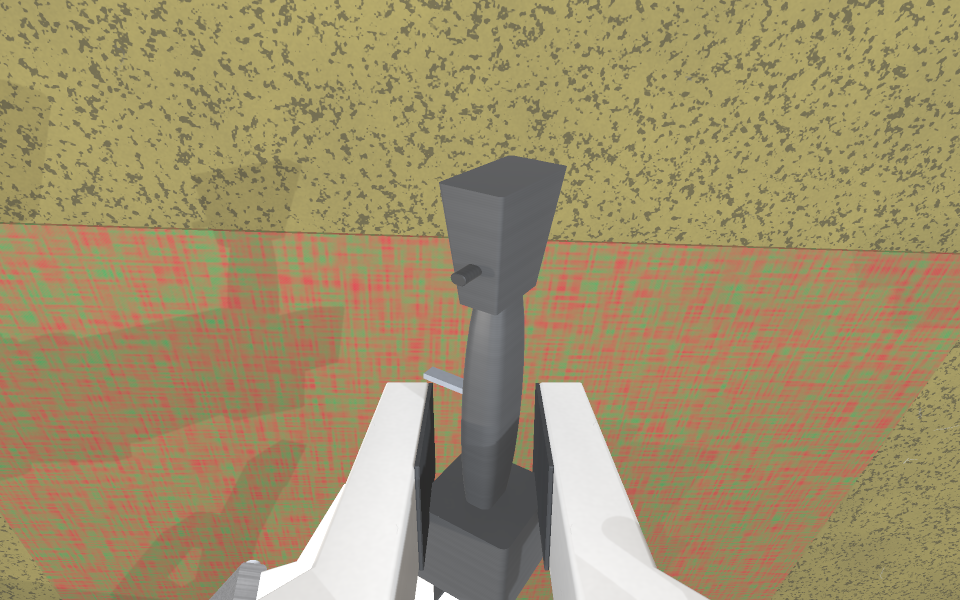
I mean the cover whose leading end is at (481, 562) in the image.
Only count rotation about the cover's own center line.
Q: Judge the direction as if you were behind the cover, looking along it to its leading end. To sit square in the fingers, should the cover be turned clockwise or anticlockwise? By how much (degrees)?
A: anticlockwise, 31 degrees
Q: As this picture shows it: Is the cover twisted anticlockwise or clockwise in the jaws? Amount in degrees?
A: clockwise, 31 degrees
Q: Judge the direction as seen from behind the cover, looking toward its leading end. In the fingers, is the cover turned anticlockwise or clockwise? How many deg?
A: clockwise, 31 degrees
